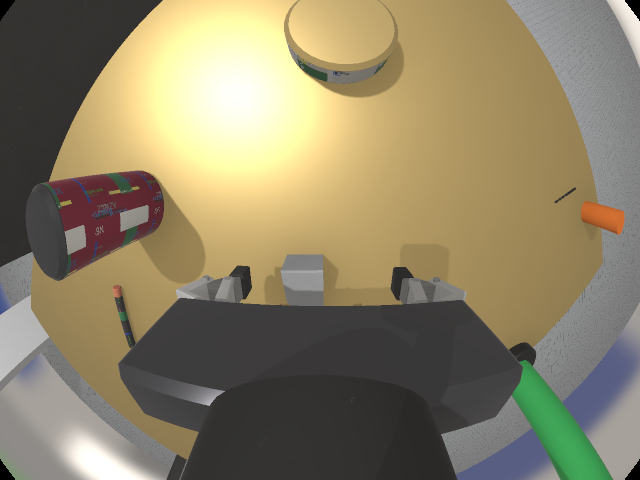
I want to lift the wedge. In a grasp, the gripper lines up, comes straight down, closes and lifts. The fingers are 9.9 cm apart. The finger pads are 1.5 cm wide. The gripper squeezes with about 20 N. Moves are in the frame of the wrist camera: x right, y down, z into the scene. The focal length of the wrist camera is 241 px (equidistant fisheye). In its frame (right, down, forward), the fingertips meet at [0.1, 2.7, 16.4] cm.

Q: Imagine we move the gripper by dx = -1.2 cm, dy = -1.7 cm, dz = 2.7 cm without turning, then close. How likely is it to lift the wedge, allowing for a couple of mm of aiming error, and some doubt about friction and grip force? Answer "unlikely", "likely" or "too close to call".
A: too close to call
